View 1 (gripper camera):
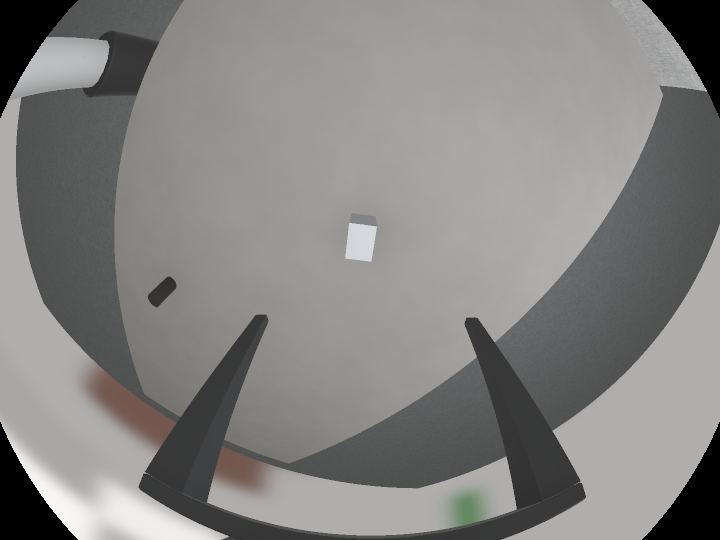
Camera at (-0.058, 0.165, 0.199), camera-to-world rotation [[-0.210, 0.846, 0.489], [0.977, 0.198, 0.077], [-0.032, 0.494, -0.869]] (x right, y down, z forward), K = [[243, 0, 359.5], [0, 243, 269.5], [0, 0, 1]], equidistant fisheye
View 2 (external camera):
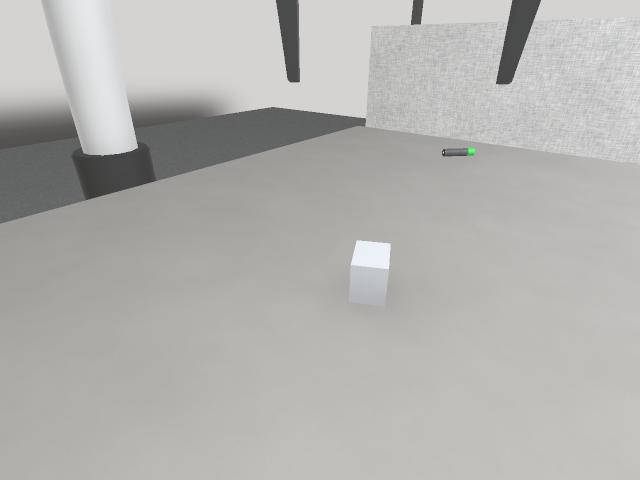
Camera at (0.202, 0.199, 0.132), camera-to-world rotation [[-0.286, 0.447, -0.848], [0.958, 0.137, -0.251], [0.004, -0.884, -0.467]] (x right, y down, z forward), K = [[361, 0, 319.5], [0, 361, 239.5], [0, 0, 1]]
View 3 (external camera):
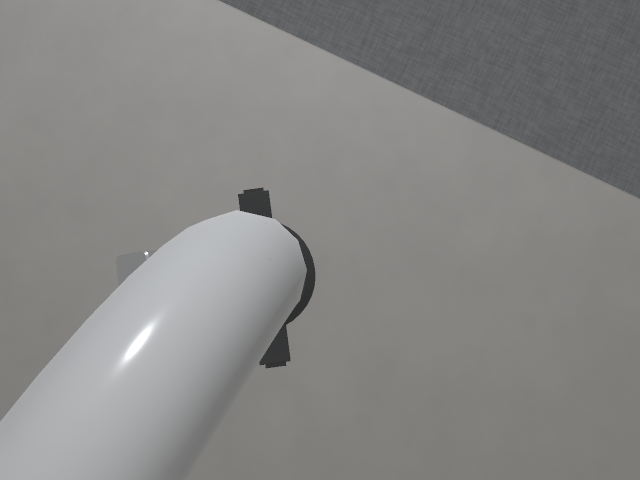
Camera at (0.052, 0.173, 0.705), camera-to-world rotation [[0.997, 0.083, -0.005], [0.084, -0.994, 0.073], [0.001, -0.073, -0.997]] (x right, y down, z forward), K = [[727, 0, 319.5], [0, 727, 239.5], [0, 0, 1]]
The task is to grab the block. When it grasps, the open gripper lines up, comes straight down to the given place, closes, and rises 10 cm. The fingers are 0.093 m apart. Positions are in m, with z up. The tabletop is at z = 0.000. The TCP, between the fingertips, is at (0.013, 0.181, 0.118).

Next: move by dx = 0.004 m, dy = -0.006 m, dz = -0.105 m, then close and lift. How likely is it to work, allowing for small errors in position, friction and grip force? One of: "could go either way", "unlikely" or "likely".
likely
